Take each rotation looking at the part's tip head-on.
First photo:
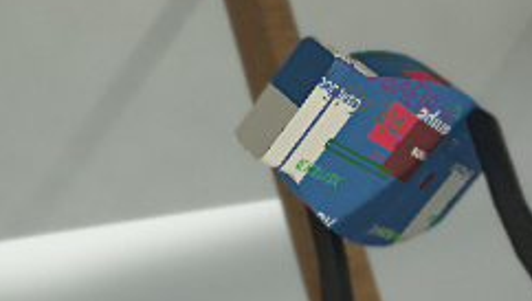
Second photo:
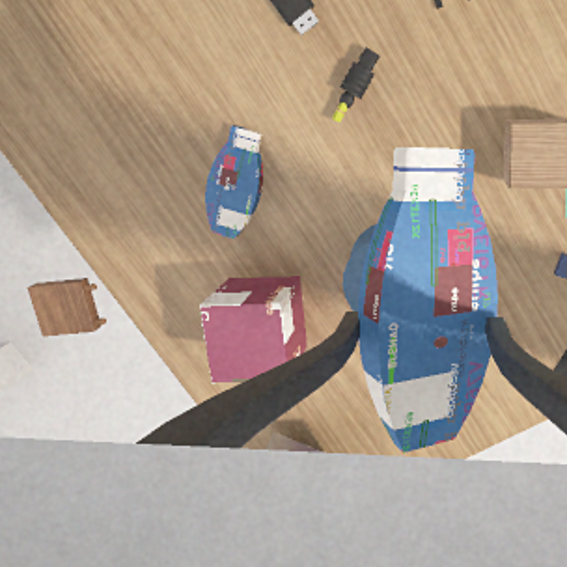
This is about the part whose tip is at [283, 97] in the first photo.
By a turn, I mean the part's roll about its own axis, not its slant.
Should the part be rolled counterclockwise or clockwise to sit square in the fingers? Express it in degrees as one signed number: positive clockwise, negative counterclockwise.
32

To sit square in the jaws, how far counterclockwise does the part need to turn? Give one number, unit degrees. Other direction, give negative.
-32

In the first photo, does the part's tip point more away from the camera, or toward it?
Toward
